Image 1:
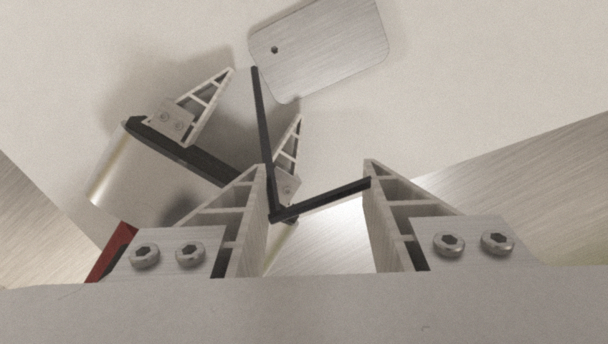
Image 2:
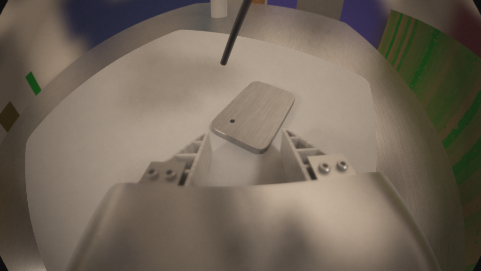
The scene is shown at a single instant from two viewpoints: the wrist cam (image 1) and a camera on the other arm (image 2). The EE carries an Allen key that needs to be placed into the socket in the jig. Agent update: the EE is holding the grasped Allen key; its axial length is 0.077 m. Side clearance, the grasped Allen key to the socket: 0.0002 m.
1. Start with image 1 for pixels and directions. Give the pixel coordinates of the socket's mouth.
(274, 50)
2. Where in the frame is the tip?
(254, 68)
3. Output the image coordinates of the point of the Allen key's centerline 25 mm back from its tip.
(259, 104)
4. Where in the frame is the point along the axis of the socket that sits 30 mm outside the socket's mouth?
(268, 62)
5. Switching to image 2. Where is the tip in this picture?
(223, 64)
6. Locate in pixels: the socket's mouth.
(232, 120)
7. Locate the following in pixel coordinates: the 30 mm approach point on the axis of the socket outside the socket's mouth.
(231, 82)
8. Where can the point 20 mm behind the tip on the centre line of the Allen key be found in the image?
(236, 28)
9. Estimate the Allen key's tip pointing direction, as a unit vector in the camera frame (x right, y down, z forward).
[-0.33, 0.49, 0.81]
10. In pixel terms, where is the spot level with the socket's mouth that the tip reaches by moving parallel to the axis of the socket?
(226, 123)
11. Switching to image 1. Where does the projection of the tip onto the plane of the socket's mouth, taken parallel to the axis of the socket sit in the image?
(265, 50)
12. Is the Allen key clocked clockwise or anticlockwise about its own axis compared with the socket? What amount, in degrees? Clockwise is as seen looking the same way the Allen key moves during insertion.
Hard to tell from this view: probably between 27° clockwise and 12° anticlockwise. A closer look or another angle would help.
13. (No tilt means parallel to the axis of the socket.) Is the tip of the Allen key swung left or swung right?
It's swung left.
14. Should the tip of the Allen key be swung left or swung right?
It should be swung right.
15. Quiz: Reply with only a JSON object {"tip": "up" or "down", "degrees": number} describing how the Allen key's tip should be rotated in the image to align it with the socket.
{"tip": "down", "degrees": 17}
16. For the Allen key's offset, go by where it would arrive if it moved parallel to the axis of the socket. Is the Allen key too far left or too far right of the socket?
left
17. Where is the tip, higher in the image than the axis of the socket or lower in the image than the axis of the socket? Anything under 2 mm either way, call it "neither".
neither
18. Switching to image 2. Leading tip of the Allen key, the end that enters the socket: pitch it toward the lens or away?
Toward the lens
